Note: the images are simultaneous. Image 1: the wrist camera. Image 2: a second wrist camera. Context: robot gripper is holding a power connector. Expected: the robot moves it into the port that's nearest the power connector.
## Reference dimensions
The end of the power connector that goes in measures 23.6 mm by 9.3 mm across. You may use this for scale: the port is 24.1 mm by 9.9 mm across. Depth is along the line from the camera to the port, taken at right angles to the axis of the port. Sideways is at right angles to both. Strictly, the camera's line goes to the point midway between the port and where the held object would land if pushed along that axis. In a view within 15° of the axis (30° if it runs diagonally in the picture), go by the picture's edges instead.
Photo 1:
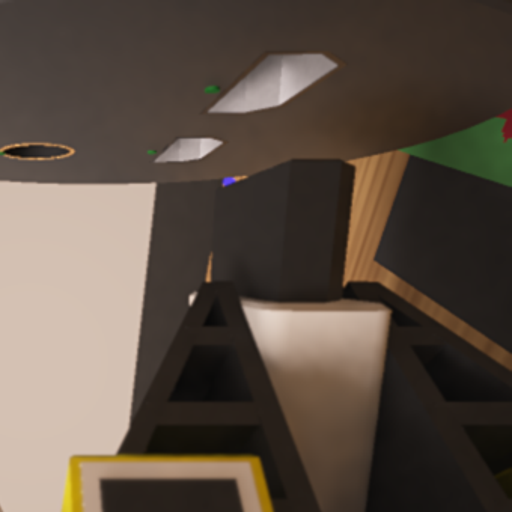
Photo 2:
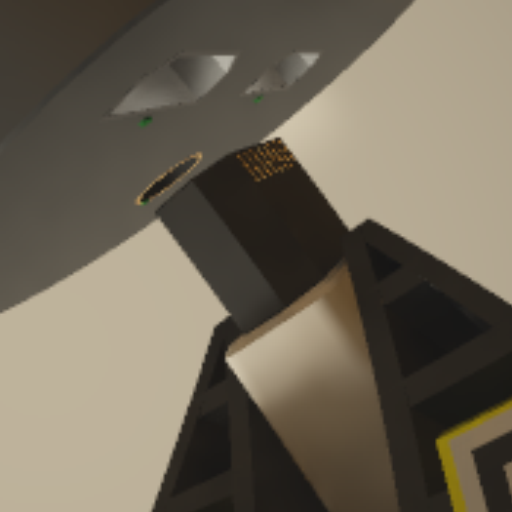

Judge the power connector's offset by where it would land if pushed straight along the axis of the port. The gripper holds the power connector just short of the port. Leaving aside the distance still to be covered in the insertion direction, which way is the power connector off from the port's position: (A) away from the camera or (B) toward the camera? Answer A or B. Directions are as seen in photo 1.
B
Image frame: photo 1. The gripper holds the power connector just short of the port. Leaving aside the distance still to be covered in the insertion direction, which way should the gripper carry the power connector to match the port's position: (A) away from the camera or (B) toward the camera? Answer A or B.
A
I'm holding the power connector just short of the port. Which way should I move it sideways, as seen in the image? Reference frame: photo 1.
Left.
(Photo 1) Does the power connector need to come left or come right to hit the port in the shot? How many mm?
Left, 3 mm
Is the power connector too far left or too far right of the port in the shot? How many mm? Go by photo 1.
Right, 3 mm
